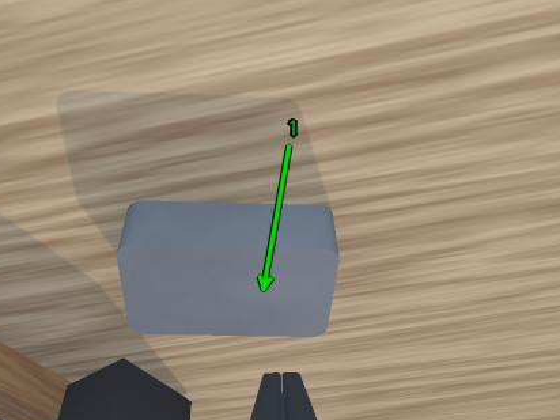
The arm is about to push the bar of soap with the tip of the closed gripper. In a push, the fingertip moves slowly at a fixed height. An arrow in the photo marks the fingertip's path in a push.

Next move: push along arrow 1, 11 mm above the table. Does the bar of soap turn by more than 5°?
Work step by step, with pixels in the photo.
The push goes from (289, 146) to (263, 288).
In the photo, it goes mostly down.
The center of mass is at (229, 271).
The push's line passes right of the center of mass.
Pushing down, right of the center of mass, turns it clockwise.
Answer: Yes.
